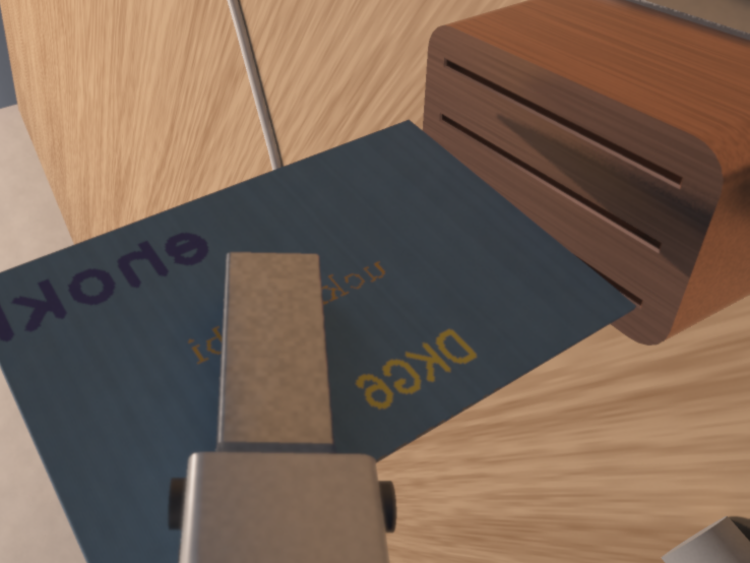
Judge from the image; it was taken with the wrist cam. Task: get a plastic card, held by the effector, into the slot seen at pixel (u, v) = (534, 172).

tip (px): (508, 202)
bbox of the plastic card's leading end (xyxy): [413, 122, 630, 303]
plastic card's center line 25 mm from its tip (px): (396, 254)
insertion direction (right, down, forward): [0.88, -0.34, 0.33]
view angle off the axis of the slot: 49.8°
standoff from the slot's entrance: 0.0123 m
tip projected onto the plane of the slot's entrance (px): (562, 180)
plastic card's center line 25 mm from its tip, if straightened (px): (390, 251)
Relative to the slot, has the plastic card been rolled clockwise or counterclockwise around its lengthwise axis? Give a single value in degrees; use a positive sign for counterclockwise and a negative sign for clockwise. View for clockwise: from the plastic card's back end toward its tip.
-10.6
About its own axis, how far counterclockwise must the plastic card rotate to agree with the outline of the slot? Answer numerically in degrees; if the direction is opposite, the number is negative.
10.6
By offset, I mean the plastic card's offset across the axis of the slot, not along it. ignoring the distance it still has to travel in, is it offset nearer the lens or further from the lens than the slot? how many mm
nearer the lens, 5.9 mm
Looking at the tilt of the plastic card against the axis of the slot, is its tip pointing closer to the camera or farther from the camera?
farther
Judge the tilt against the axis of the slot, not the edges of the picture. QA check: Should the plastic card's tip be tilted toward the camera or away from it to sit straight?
The tip should be tilted 3.4° toward the camera.
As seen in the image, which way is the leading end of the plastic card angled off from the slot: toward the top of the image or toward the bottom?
top
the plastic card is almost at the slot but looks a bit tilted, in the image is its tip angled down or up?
its tip is angled up.
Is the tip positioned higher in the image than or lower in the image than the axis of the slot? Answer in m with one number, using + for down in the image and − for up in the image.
0.0033
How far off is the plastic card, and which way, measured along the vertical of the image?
3.3 mm toward the bottom
